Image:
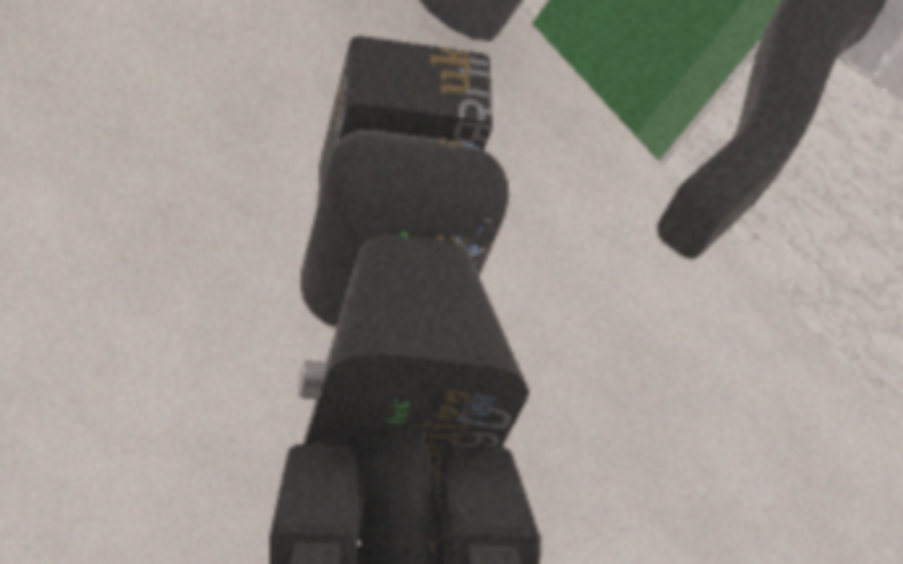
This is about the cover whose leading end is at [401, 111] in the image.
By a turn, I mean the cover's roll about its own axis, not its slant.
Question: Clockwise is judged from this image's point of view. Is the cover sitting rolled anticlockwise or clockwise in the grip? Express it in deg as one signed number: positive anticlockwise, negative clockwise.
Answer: -10.3
